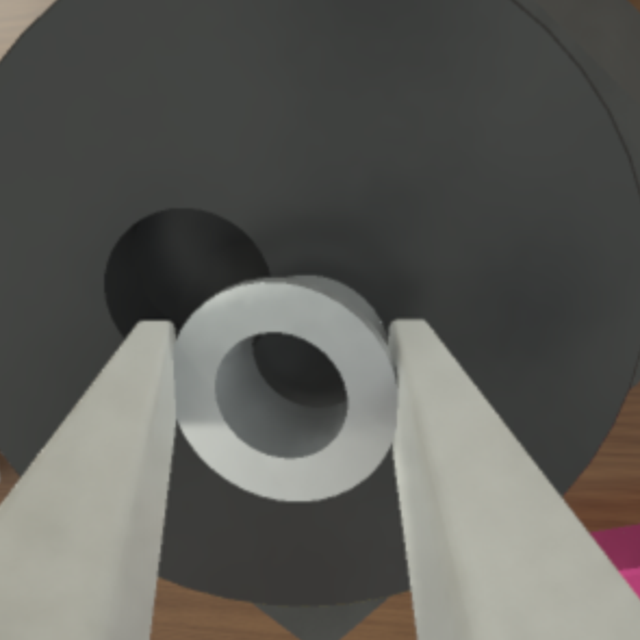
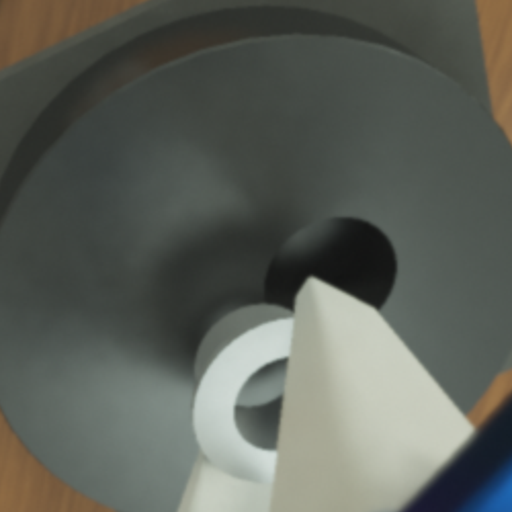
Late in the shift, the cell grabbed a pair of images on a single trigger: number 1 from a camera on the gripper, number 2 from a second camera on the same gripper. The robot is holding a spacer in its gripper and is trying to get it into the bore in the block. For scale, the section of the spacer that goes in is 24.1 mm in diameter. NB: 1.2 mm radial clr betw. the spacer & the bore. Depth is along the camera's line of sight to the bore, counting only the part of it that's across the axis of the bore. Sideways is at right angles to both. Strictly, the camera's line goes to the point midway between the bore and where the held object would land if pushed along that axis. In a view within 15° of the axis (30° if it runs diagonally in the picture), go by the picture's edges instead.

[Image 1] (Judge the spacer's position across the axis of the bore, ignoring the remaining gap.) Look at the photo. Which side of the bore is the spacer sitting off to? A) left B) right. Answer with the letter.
B

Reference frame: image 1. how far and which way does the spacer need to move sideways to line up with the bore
21 mm left

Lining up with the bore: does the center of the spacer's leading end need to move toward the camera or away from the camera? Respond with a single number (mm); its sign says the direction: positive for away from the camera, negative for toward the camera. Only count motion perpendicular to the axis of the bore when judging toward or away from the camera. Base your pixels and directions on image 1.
0

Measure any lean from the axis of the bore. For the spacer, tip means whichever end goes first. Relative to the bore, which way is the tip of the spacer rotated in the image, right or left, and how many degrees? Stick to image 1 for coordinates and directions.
Right, 10 degrees

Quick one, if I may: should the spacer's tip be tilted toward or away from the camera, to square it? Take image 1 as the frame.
Away

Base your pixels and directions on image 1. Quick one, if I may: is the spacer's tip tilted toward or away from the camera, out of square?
Toward

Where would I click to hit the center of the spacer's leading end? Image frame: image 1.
(311,351)

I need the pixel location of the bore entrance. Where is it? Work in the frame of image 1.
(188,292)

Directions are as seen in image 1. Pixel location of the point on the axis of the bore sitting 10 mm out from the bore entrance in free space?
(175,313)

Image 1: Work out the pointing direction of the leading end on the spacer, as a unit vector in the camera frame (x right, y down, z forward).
[0.27, -0.39, 0.88]

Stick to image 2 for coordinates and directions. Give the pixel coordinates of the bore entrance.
(331,281)

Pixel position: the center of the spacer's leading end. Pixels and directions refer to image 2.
(256,363)

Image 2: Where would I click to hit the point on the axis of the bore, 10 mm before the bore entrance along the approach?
(348,309)

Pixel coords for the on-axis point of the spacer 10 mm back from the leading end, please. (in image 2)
(272,386)

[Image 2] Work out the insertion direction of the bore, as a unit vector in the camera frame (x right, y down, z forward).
[-0.26, -0.61, 0.75]

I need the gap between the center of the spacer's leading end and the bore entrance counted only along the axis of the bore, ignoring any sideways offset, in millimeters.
4

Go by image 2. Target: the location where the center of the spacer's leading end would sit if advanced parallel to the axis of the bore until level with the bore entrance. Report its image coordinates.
(251,351)

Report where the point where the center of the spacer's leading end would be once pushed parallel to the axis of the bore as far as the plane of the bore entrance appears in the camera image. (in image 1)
(312,341)
